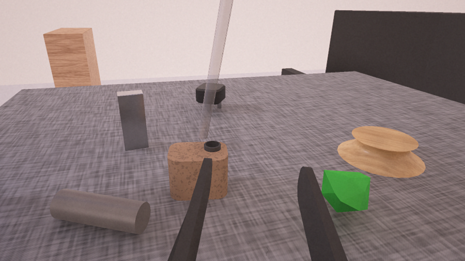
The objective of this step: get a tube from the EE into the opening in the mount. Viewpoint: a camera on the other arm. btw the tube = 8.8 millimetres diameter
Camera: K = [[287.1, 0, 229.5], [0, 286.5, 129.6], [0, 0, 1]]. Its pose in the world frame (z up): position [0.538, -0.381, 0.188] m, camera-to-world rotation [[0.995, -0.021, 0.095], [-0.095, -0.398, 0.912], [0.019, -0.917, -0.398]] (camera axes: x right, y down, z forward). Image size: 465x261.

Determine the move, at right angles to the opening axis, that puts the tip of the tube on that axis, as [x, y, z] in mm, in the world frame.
[8.4, -10.1, 0.0]

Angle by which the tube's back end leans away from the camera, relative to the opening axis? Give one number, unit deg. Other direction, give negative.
-13.8

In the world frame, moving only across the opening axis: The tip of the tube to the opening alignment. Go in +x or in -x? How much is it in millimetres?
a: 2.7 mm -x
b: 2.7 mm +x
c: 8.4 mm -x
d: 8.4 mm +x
d

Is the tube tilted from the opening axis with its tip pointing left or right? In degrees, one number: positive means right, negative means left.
-9.0

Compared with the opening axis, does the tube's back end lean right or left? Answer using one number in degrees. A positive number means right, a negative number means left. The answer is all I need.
9.0

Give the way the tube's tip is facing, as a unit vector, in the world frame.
[-0.15, 0.24, -0.96]

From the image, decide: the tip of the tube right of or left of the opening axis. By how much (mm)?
left, 8.6 mm

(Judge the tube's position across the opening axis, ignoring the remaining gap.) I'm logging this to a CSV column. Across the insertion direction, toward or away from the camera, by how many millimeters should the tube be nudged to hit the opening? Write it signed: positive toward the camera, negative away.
10.0
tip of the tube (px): (202, 136)
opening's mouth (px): (212, 144)
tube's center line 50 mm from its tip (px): (211, 87)
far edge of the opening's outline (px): (212, 141)
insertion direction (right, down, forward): [-0.02, 0.92, 0.40]
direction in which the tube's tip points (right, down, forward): [-0.19, 0.79, 0.58]
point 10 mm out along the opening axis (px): (212, 133)
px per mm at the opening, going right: 1.2
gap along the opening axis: 2.8 mm
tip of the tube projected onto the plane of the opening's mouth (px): (202, 139)
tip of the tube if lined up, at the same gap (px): (212, 141)
